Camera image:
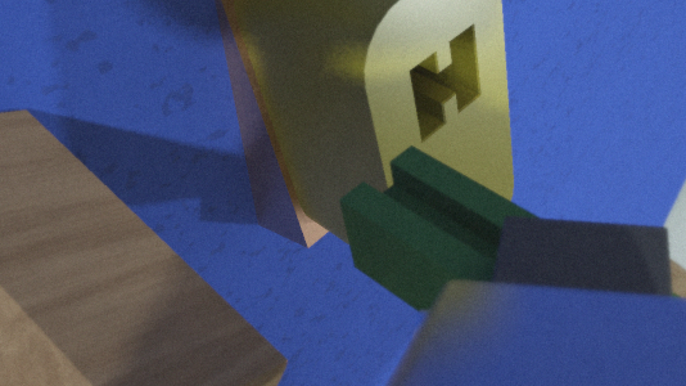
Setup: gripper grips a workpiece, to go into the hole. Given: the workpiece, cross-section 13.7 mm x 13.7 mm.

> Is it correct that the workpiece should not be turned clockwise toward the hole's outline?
Yes
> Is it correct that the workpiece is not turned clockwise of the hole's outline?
No
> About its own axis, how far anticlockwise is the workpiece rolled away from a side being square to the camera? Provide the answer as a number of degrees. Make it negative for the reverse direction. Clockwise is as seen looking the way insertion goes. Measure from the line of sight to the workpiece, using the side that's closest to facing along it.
-31.3
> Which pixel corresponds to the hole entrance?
x=447, y=83
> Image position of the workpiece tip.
x=382, y=206
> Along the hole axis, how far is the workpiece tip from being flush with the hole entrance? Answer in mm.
11.4 mm
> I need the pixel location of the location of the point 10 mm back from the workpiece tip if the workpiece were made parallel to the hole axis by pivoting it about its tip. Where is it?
x=434, y=238
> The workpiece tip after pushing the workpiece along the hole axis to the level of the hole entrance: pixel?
x=329, y=172
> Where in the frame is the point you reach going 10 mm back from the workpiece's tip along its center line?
x=434, y=238
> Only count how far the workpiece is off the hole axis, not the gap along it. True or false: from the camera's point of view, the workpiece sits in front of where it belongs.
True
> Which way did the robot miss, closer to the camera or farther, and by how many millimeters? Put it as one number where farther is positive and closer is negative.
-15.5 mm
